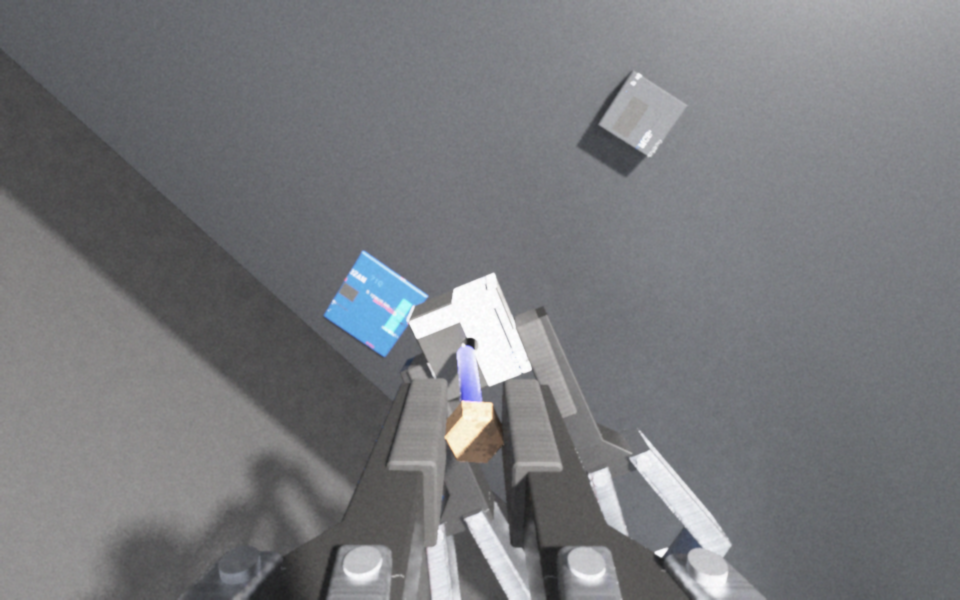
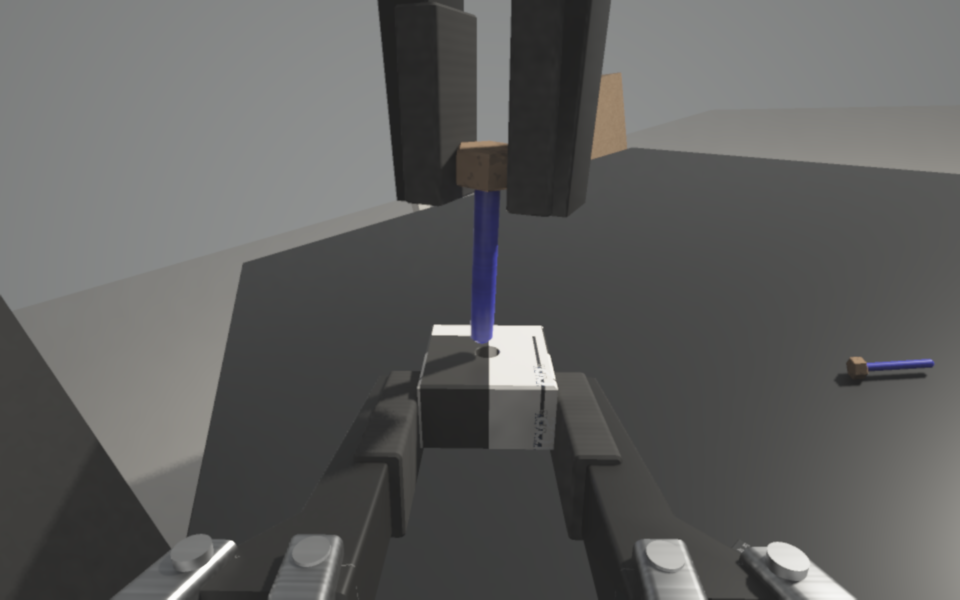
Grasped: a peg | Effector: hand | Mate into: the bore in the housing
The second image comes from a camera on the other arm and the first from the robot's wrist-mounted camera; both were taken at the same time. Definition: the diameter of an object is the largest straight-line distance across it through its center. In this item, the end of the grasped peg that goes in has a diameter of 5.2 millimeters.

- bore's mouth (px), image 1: (469, 345)
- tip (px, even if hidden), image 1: (465, 352)
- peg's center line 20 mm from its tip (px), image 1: (469, 386)
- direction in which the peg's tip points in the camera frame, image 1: [-0.08, -0.35, 0.93]
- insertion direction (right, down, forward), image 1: [-0.01, -0.27, 0.96]
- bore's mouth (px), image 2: (487, 351)
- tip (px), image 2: (481, 339)
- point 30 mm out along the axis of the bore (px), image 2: (488, 227)
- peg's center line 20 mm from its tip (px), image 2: (484, 260)
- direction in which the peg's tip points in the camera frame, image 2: [-0.03, 0.88, 0.48]
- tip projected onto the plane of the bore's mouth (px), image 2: (481, 352)
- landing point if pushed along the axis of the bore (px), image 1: (466, 348)
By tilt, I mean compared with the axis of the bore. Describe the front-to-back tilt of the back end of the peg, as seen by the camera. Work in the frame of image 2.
Leaning toward the camera
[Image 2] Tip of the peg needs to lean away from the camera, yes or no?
No
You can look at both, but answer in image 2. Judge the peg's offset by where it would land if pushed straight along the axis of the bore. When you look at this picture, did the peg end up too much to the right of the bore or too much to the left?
left
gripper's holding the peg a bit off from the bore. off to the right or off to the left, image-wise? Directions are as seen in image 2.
to the left
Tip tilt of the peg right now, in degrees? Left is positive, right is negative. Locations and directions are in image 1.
+4°
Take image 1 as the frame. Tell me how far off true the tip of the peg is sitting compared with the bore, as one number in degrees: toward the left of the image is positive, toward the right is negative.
4°
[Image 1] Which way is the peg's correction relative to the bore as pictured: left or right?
Right
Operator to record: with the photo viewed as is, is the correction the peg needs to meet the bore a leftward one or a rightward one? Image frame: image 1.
Rightward
